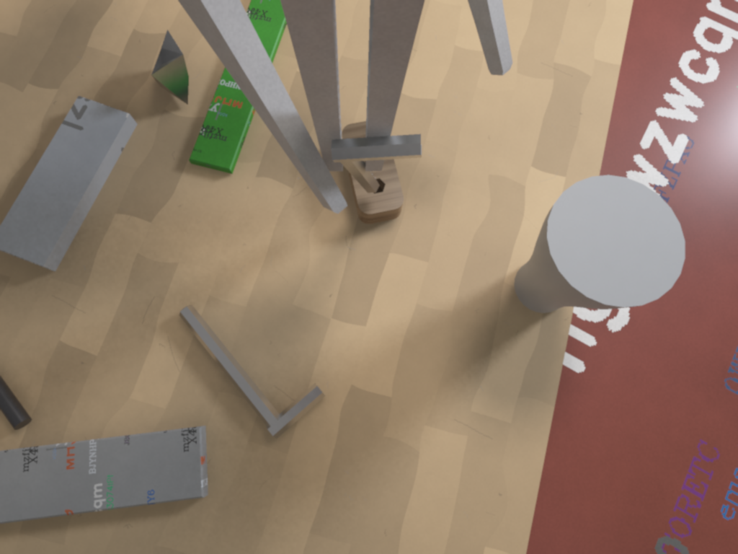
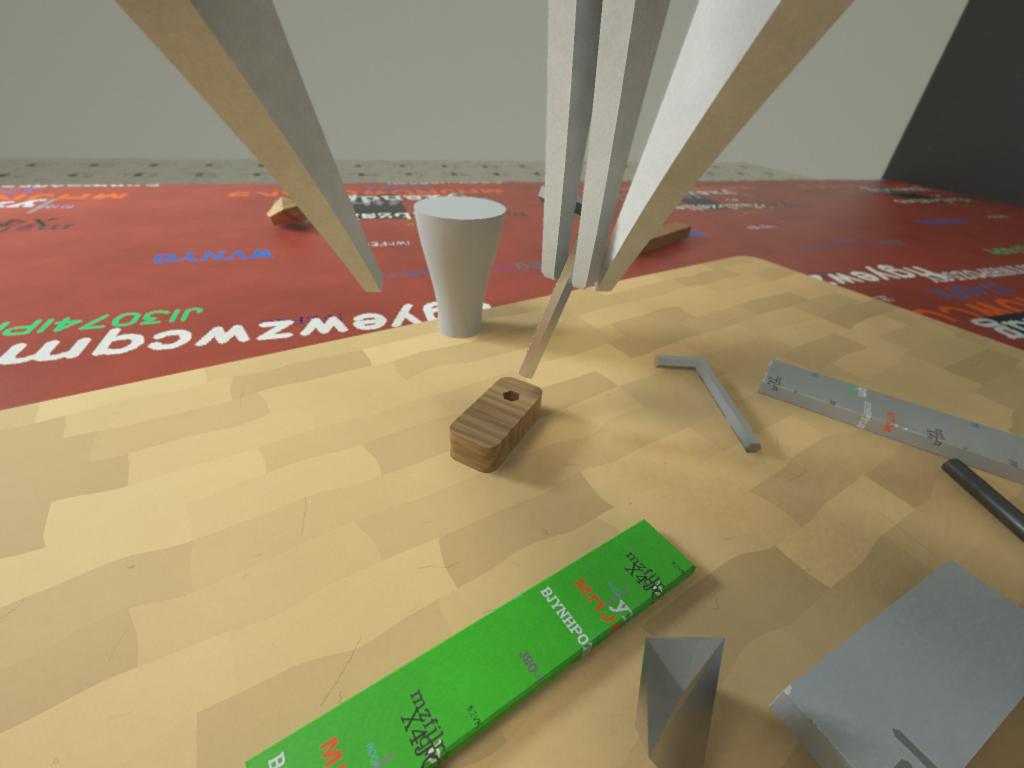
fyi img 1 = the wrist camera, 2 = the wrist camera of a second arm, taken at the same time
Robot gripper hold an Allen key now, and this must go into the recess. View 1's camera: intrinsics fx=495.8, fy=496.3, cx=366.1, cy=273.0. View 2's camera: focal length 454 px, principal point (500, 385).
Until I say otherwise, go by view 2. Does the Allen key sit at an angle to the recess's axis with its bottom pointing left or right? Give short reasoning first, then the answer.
Bottom at (525, 374)
30 mm back along its center line: (557, 302)
If it were straight, that would be at (532, 300)
The difference has a component of 24.7 px right
At about 2.92 px/mm, that's 24.7 / 2.92 = 8.5 mm
Its rear end leans asin(8.5 / 30) = 16° that way, so its bottom points left
=> left
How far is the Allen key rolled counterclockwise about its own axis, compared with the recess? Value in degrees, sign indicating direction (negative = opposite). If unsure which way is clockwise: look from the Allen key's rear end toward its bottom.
-12
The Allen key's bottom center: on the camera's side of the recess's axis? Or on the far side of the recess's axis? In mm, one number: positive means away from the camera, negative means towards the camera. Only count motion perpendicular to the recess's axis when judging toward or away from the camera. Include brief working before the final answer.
View 2: bottom at (525, 374), recess at (511, 395)
View 1: bottom at (371, 185), recess at (376, 185)
Let g be the gap along the axis, d the offset away from view 2's camera, and s the offset to the right in view 2
s ≈ 4.5 mm
In view 2 it looks 8.5 mm out along the axis: 0.81 g + 0.59 d - 0.01 s = 8.5
In view 1 it looks -0.2 mm out along the axis: 0.42 g - 0.67 d - 0.62 s = -0.2
Solving: g = 9.2 mm, d = 1.9 mm
=> 1.9
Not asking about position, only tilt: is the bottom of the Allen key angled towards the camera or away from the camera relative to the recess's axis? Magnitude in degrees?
towards, 7°
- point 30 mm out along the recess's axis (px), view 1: (380, 150)
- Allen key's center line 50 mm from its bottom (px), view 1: (350, 158)
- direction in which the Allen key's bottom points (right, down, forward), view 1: [0.13, -0.01, 0.99]
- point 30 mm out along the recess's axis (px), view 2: (517, 326)
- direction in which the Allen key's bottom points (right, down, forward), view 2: [-0.34, 0.82, 0.46]
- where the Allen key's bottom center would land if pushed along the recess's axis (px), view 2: (523, 394)
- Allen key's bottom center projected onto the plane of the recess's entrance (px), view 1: (370, 195)
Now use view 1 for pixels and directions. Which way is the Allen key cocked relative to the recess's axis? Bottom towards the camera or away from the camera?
away
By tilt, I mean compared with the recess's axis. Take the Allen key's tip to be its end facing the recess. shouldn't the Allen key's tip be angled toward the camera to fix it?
yes
